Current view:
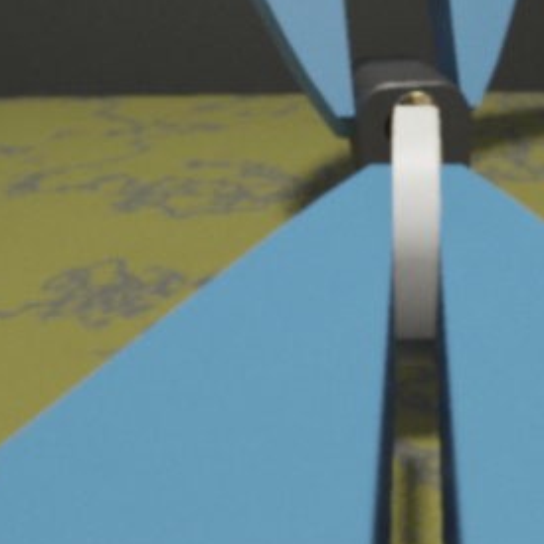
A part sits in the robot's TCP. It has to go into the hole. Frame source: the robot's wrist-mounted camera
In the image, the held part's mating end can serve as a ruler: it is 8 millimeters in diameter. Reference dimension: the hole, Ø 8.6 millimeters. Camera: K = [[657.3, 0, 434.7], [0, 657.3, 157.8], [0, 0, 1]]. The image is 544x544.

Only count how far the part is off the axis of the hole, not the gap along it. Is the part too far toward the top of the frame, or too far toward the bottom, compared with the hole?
Too far toward the top
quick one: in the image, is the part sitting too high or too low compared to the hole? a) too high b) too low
a
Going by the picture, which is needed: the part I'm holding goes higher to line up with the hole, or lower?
lower
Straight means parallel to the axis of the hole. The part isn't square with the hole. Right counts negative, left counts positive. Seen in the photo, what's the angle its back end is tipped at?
9°
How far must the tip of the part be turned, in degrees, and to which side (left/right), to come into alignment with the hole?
9 degrees, left
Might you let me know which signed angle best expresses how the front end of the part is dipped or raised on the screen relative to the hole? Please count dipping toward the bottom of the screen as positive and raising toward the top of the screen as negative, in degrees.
-12°
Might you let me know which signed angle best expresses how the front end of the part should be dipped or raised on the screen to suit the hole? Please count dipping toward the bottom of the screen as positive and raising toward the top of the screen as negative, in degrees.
+12°
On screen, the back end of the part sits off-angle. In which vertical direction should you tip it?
Up
